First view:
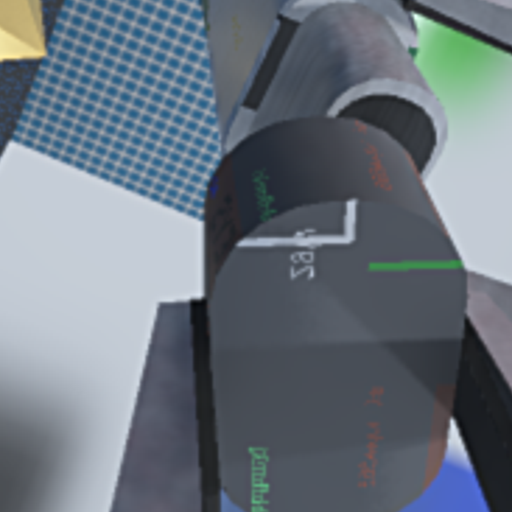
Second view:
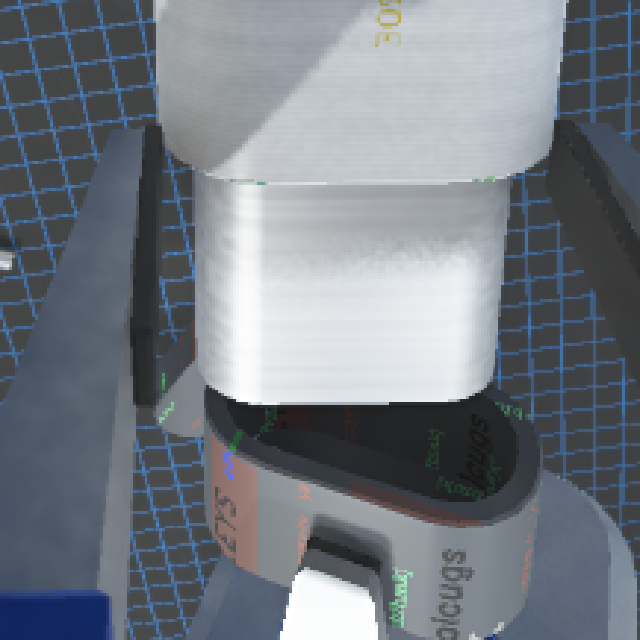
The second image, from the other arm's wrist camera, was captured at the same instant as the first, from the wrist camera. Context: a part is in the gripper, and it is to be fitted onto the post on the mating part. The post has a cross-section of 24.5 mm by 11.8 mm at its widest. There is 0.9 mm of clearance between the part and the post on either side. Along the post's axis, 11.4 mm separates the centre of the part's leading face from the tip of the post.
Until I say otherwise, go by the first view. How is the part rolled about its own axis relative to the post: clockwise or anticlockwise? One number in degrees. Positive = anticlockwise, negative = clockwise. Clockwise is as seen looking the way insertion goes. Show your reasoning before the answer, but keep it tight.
Across its leading end, its midline runs from (203, 279) to (413, 273)
Matched to the post, that would run from (211, 245) to (402, 307)
So it's rolled about 23° anticlockwise
Final answer: 23
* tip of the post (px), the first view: (351, 193)
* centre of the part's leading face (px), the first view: (308, 276)
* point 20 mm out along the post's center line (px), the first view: (400, 330)
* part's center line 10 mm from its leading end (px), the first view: (328, 356)
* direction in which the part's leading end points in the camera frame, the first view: [-0.02, -0.43, 0.90]
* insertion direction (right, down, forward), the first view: [-0.02, -0.43, 0.90]
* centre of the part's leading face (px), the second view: (367, 413)
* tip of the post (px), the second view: (343, 348)
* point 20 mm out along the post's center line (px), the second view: (336, 534)
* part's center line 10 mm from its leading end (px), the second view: (363, 499)
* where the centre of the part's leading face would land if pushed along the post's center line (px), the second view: (372, 309)
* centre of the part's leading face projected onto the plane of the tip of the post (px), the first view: (291, 205)
